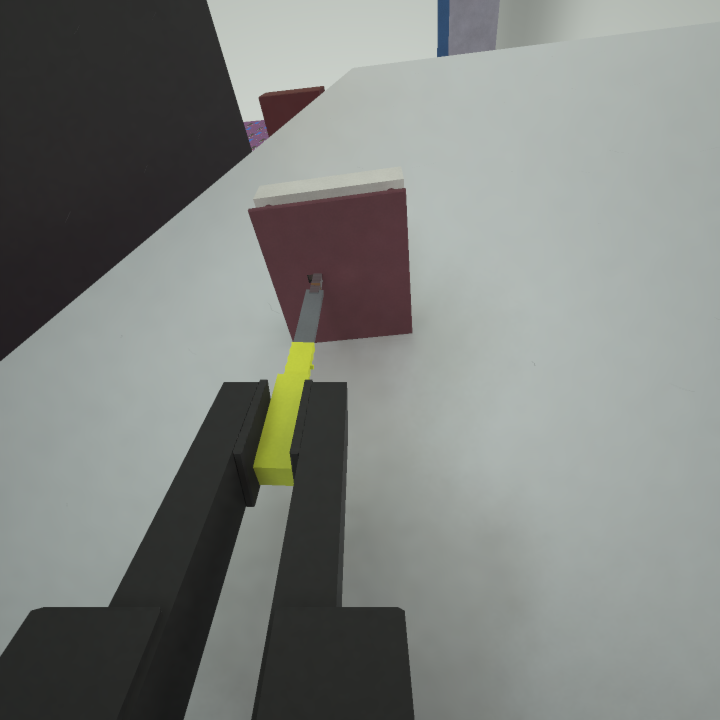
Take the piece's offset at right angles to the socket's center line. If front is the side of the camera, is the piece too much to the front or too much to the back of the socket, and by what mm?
Too much to the front, 2.7 mm.
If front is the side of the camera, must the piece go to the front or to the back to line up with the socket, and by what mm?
To the back, 2.7 mm.
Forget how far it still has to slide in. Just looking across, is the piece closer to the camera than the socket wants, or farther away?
closer
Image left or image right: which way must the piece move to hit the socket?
Image left
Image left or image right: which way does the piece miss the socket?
Image right
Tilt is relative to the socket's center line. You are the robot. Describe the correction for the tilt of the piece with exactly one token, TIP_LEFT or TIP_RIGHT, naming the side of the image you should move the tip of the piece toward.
TIP_LEFT
